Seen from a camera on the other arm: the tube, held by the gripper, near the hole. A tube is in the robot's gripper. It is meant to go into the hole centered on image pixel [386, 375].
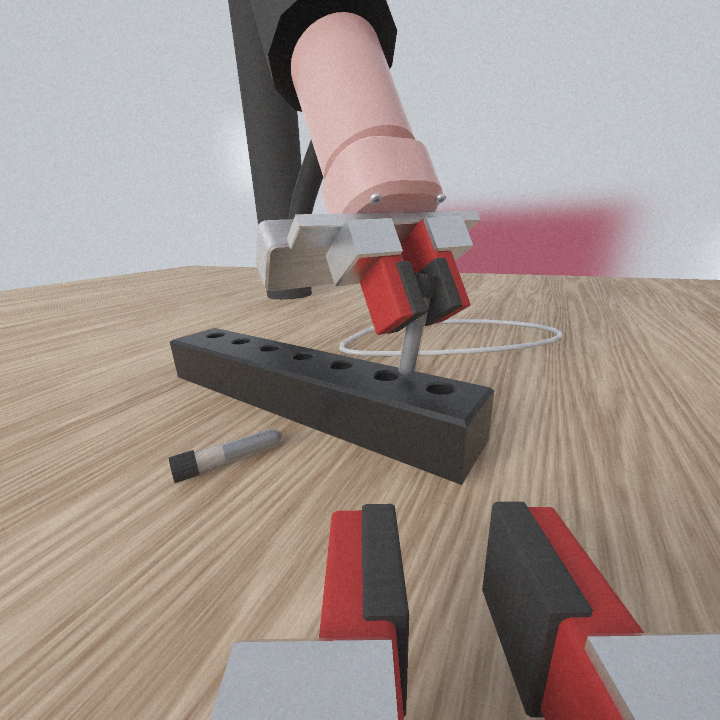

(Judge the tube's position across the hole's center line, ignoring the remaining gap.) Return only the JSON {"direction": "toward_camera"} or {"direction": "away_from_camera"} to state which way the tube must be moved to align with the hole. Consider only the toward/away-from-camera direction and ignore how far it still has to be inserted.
{"direction": "away_from_camera"}

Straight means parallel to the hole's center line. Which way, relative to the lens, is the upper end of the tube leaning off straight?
Away from the lens

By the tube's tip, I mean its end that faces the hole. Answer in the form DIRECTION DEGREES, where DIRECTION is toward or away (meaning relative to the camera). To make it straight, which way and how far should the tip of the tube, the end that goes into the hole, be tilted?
away 6.3

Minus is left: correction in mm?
-9 mm

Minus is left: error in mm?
9 mm

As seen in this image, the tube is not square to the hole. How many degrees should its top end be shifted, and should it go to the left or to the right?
9.6 degrees, to the left
